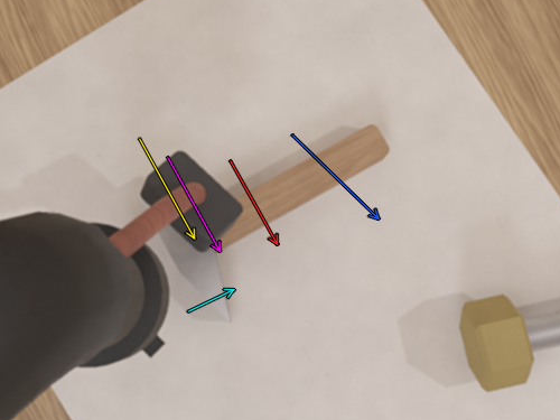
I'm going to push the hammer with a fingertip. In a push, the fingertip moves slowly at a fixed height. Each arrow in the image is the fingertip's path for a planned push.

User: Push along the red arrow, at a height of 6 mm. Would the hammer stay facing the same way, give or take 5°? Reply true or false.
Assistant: false
